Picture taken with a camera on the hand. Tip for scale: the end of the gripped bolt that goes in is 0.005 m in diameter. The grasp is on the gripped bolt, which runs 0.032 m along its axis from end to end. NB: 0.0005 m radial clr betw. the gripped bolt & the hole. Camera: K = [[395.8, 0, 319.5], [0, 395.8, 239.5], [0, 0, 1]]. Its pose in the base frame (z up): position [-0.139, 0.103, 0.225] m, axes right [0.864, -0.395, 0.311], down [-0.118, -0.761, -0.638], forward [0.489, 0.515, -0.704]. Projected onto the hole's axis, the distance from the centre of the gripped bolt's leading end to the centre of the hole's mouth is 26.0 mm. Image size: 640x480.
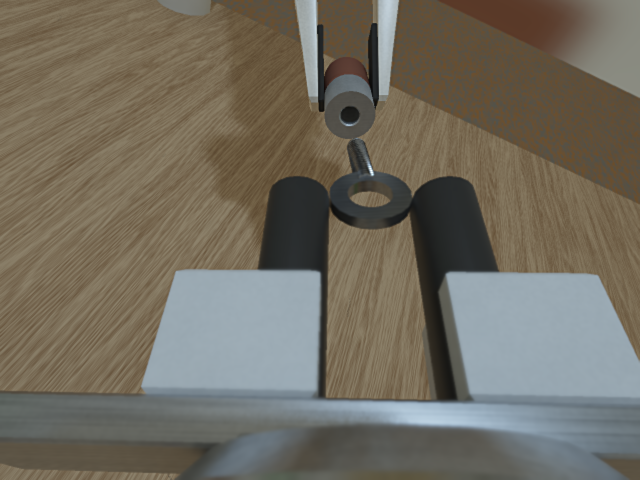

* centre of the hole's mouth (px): (349, 116)
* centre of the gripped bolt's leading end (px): (356, 146)
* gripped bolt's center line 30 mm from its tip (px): (375, 219)
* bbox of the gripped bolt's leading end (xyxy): [346, 137, 365, 154]
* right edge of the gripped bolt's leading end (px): (365, 144)
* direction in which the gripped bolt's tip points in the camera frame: [-0.06, -0.67, 0.74]
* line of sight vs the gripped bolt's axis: 30.1°
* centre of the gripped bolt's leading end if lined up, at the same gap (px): (355, 161)

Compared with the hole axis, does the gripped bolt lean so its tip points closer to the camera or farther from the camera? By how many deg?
farther, 0.9°

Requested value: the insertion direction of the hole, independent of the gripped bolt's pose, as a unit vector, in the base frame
[0.44, 0.90, -0.07]

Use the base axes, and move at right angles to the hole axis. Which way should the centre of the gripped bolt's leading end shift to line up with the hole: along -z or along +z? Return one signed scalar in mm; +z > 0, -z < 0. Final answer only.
-4.3

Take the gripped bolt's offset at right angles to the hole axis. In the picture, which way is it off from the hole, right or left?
right

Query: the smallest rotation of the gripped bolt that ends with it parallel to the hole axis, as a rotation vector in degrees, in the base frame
[2, -1, -3]

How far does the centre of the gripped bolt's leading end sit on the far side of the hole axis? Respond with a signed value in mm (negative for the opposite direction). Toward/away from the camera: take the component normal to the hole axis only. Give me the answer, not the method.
-4.5

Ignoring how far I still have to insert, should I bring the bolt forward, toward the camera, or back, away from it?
I should bring it back.

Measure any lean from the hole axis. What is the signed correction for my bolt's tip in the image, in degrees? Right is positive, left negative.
3.8°
